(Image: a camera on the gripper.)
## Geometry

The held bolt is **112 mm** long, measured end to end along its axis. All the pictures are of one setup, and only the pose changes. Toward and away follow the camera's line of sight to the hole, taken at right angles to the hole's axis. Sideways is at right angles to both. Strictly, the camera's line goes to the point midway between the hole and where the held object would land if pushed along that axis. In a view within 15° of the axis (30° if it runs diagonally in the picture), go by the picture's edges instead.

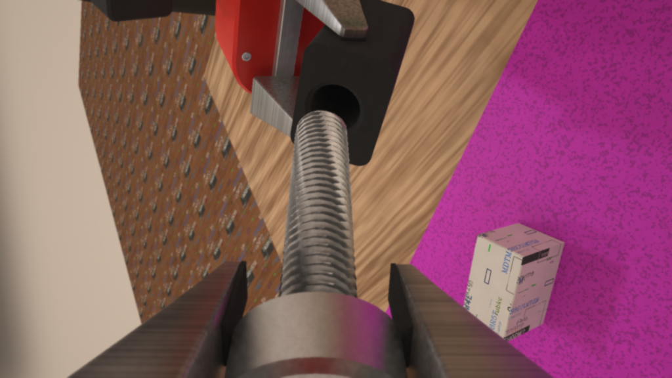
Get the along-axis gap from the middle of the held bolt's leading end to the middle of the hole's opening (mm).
14.2

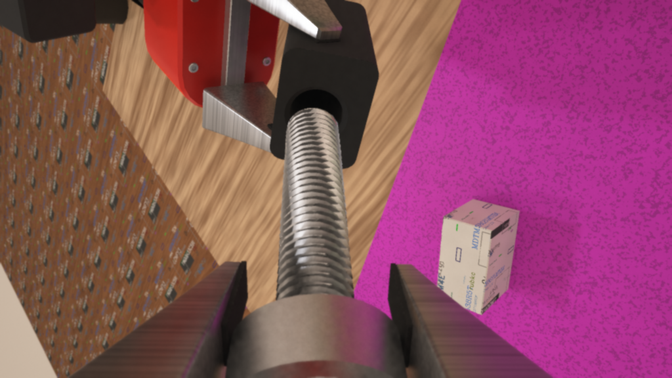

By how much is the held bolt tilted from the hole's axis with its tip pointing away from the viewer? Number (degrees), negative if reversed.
-1

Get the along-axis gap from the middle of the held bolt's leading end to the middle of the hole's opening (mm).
6.3

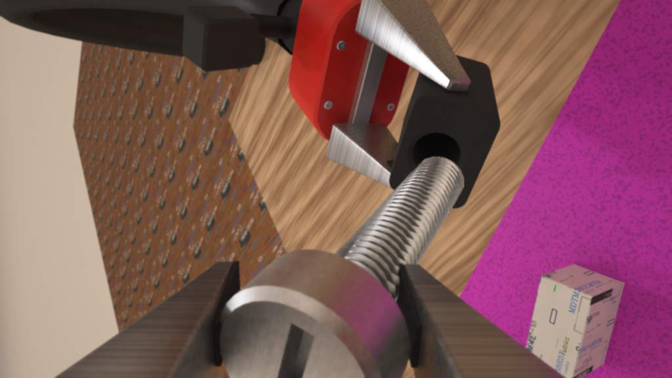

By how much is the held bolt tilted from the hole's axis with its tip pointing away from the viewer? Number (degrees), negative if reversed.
7

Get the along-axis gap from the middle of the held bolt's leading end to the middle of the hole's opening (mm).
23.1

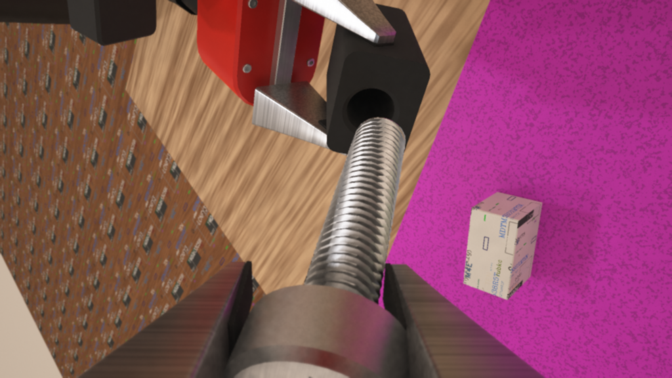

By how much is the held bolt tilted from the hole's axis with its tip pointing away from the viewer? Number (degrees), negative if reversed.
4

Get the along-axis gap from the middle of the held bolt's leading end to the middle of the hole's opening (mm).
25.5

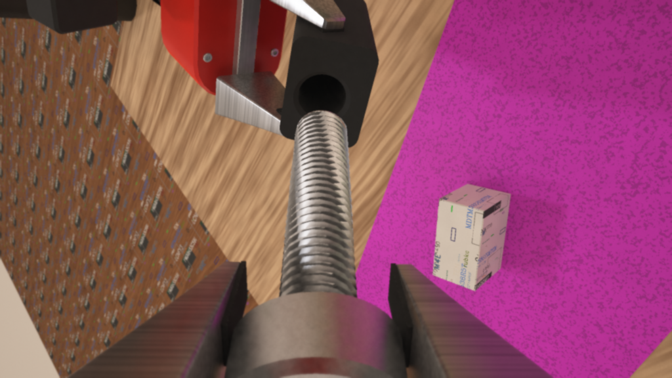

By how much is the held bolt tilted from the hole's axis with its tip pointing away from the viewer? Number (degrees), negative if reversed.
0

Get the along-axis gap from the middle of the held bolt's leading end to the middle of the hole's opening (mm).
28.0
